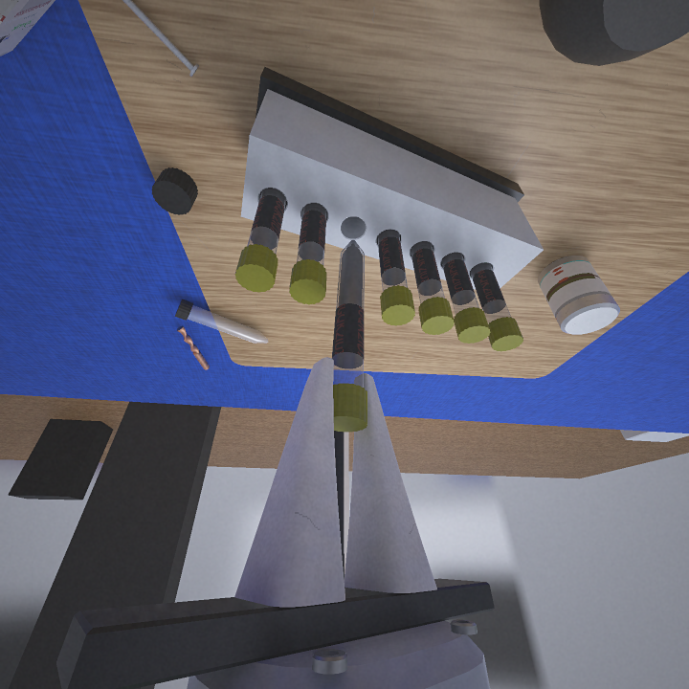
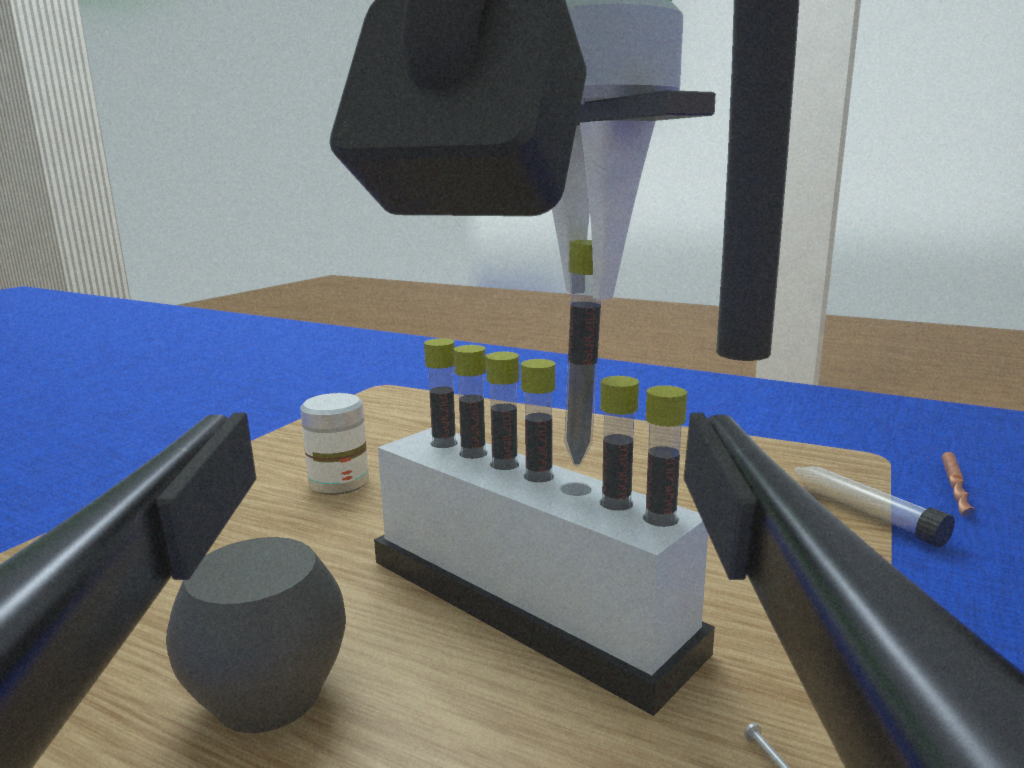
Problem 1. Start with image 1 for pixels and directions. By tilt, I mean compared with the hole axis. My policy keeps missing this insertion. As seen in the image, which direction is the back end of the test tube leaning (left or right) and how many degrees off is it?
Left, 3 degrees
